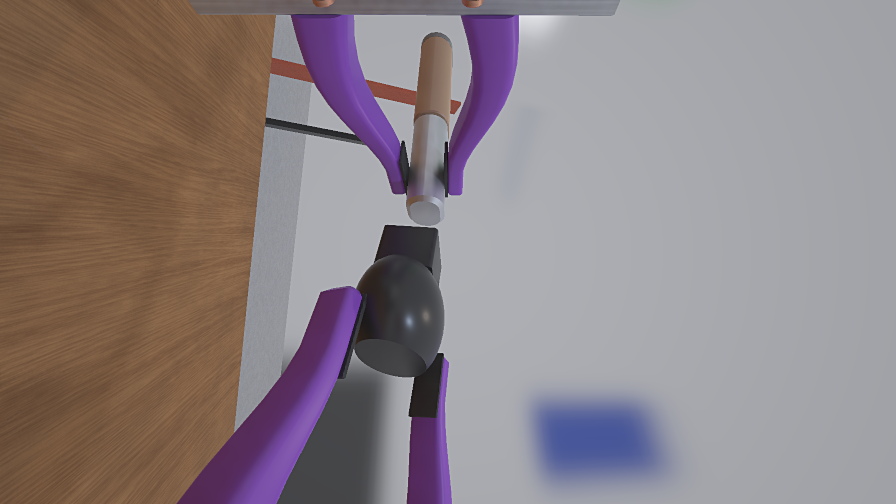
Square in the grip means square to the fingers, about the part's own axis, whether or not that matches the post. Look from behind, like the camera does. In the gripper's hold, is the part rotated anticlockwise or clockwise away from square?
It's rotated clockwise by 23 degrees.

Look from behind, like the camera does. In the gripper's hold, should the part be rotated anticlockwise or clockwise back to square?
It should be rotated anticlockwise by 23 degrees.

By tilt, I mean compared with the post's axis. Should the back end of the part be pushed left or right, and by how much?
Right, 5°

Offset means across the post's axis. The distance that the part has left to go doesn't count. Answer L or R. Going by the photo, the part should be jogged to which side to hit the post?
R

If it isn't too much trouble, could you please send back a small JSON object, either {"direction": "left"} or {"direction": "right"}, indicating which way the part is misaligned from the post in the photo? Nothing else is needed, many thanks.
{"direction": "left"}

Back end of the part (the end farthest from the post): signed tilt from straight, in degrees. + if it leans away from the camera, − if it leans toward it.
-10°

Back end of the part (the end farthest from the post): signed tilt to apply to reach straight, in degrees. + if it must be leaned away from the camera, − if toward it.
10°
